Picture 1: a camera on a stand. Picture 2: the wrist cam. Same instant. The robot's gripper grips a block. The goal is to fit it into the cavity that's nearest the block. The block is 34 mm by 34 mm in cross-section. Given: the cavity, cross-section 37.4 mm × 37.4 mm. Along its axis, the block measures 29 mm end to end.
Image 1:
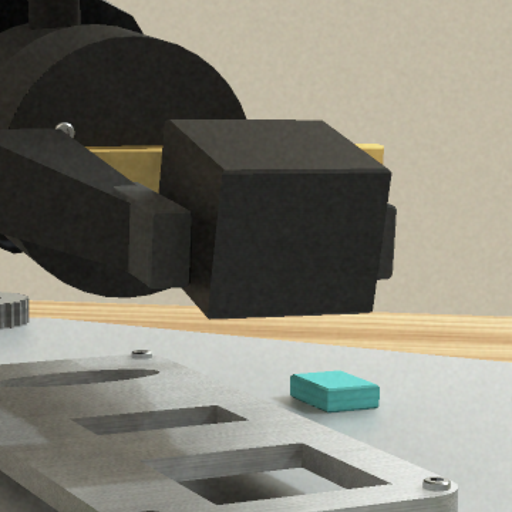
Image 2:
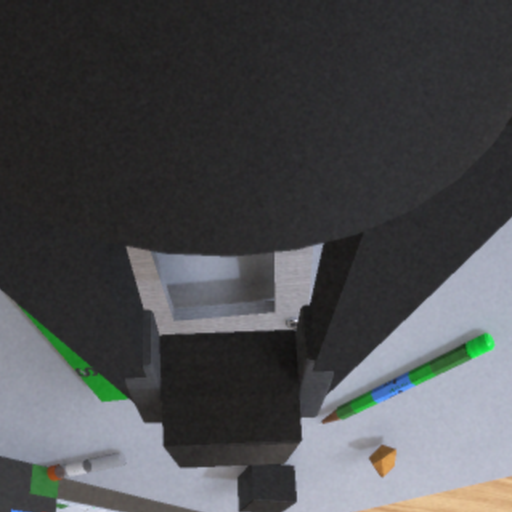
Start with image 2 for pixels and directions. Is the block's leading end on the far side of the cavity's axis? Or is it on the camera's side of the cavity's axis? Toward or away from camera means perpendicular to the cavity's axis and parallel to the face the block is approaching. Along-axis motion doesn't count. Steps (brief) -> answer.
Image 2: leading end at (228, 356), cavity at (217, 279)
Image 1: leading end at (259, 285), cavity at (262, 471)
Let g be the gap along the axis, d the offset away from image 2's camera, and s the offset to the right in image 2
s ≈ 2.5 mm
In image 2 it looks 20.2 mm out along the axis: 0.74 g + 0.68 d - 0.01 s = 20.2
In image 1 it looks 36.8 mm out along the axis: 0.97 g - 0.23 d + 0.09 s = 36.8
Solving: g = 35.6 mm, d = -9.0 mm
So: Camera's side
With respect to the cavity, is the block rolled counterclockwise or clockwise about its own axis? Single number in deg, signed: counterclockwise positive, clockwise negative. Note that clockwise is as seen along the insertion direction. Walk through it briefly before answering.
Across its leading end, its midline runs from (170, 358) to (285, 354)
Matched to the cavity, that would run from (171, 360) to (285, 352)
So it's rolled about 5° clockwise
So: -5
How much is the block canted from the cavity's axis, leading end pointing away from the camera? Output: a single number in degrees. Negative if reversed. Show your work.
If it were straight, the block would be seen about 56° from end-on
It's seen about 69° from end-on
Its rear end leans 69 - 56 = 13° away from the camera, so its leading end points towards the camera
So: -13
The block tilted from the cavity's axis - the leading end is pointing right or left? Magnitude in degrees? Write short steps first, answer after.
Leading end at (228, 356)
20 mm back along its center line: (231, 424)
If it were straight, that would be at (230, 419)
The difference has a component of 1.3 px right
At about 3.61 px/mm, that's 1.3 / 3.61 = 0.4 mm
Its rear end leans asin(0.4 / 20) = 1° that way, so its leading end points left
So: 1° left
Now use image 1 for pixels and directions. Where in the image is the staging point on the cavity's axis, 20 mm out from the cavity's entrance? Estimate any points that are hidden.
(263, 372)
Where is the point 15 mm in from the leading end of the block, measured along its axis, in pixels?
(267, 214)
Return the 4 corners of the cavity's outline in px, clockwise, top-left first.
(138, 460), (302, 442), (392, 483), (216, 505)
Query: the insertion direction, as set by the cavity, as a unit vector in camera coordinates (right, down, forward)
[-0.01, 0.98, 0.18]
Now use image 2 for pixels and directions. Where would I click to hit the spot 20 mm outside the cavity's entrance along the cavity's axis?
(219, 330)
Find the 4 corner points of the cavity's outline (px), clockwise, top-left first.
(146, 238), (273, 226), (275, 312), (173, 321)
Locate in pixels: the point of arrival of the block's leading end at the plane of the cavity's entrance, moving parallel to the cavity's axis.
(224, 258)
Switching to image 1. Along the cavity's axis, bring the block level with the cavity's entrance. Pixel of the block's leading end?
(258, 460)
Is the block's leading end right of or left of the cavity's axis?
Left
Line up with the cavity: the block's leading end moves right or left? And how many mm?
0.8 mm right
